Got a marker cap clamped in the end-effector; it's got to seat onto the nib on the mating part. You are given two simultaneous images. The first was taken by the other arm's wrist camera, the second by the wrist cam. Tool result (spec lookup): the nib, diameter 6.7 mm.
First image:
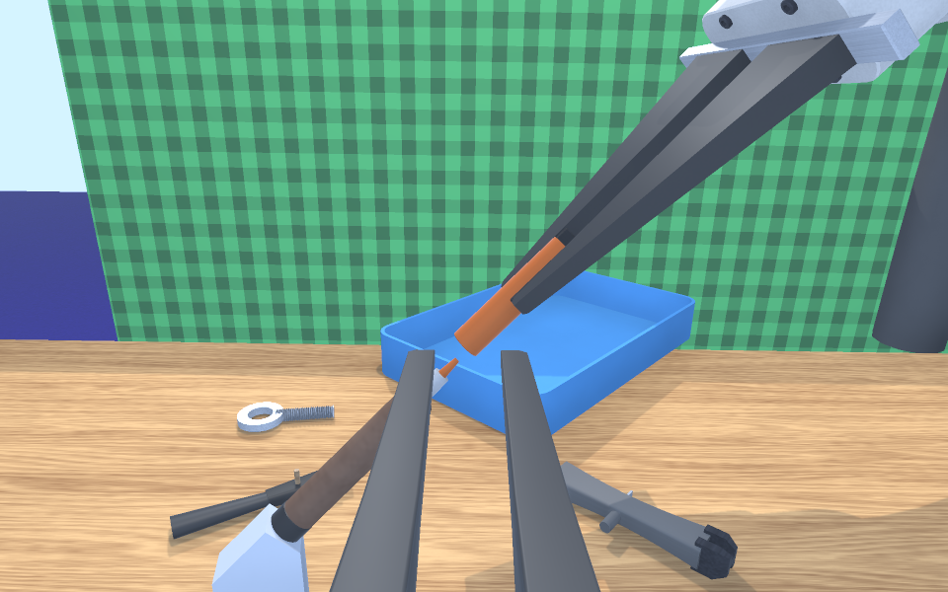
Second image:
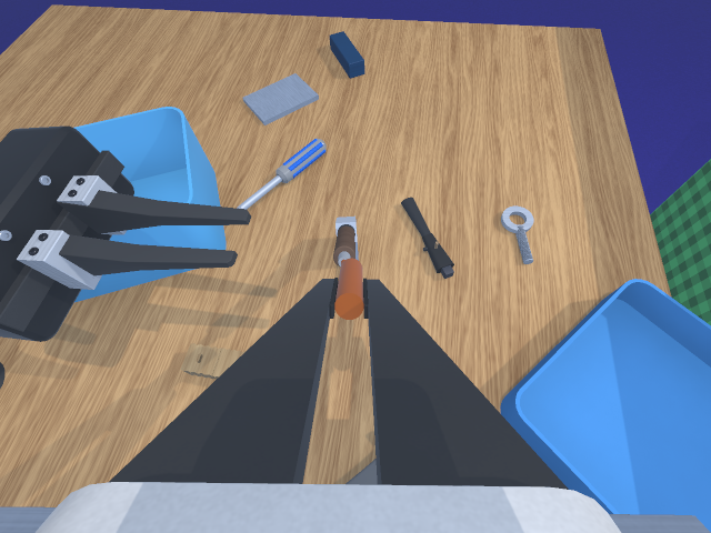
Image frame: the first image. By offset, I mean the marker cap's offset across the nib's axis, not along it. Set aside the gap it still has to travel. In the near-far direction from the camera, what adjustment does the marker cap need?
Move it nearer the camera.

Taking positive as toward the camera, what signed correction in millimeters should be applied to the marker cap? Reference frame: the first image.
+3.7 mm

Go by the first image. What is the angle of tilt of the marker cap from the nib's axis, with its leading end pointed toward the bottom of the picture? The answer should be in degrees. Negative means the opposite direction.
-1
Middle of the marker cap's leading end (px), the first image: (464, 344)
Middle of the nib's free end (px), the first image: (457, 359)
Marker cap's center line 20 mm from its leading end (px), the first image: (506, 305)
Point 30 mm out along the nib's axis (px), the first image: (519, 298)
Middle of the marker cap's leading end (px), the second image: (351, 268)
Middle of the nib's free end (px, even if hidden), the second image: (343, 266)
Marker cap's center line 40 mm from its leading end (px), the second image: (349, 298)
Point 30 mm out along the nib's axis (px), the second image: (342, 286)
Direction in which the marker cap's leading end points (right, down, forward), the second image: [0.01, -0.29, 0.96]
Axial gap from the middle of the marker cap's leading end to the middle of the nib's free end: 5.0 mm
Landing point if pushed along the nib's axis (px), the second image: (351, 265)
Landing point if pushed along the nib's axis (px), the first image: (454, 354)
